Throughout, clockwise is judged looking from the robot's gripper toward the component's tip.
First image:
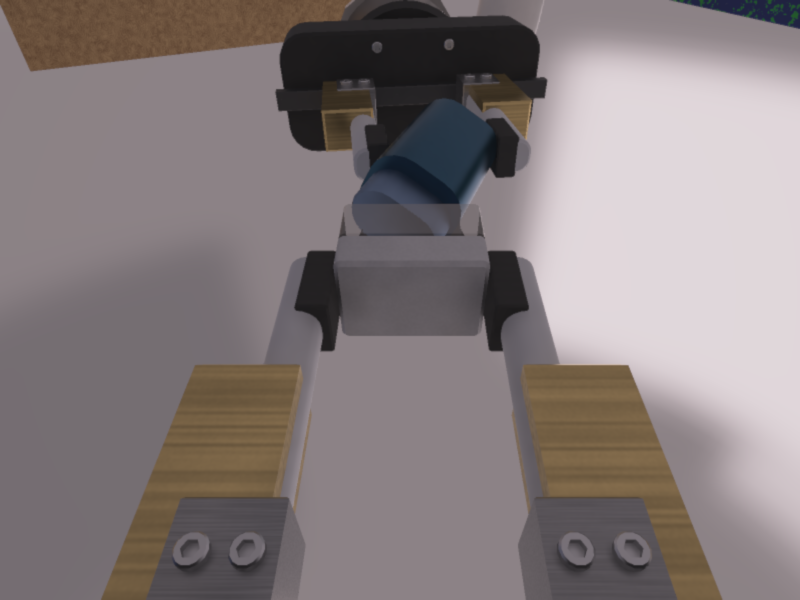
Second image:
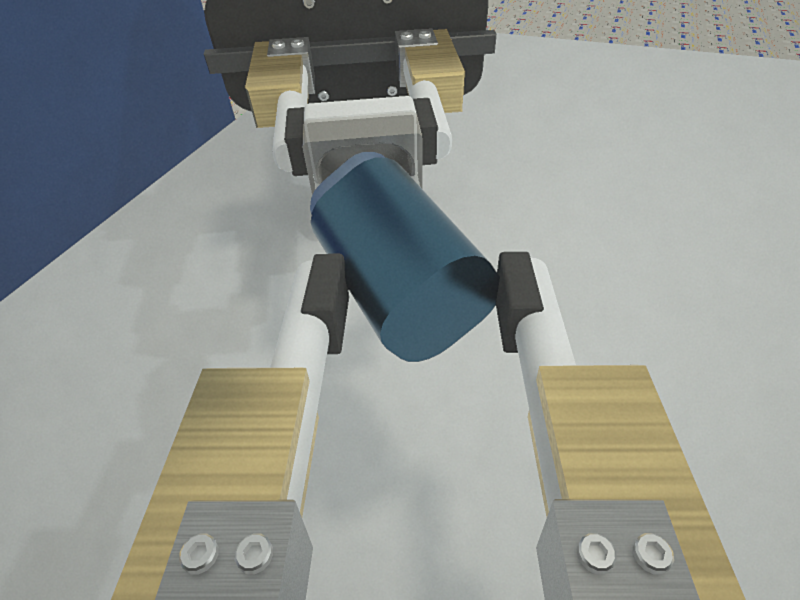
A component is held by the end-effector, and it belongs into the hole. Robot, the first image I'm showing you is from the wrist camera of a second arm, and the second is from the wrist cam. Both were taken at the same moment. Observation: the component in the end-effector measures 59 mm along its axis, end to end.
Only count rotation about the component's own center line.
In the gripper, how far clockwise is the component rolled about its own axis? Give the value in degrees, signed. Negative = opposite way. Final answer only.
-28.3
